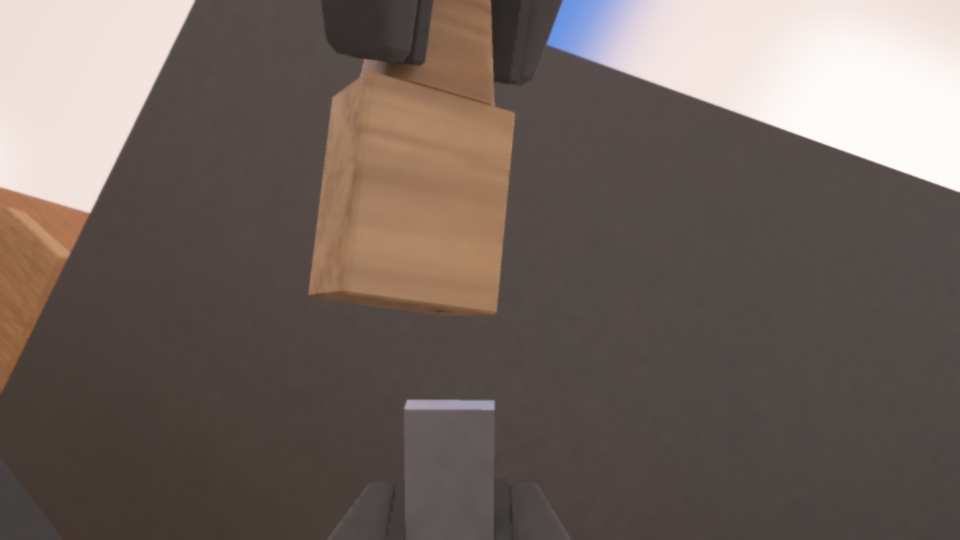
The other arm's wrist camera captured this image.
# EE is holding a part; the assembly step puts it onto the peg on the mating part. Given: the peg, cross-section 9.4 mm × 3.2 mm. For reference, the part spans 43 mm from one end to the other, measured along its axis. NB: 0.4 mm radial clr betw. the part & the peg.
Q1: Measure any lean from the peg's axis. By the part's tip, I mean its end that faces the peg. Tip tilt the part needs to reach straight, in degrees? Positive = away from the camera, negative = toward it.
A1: +15°
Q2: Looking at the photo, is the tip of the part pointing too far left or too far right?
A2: It's pointing too far left.
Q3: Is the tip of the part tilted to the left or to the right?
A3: The tip is tilted to the left.
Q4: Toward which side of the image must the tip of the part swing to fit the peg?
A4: Right
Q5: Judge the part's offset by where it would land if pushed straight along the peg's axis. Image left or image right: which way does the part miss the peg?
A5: Image left
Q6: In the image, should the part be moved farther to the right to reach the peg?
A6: Yes
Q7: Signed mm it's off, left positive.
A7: 5.0 mm
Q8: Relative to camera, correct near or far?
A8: Near
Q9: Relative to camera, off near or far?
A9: Far
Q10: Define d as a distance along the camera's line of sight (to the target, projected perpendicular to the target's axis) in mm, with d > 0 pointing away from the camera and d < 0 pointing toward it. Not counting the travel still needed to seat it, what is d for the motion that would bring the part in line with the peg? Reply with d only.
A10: -1.3
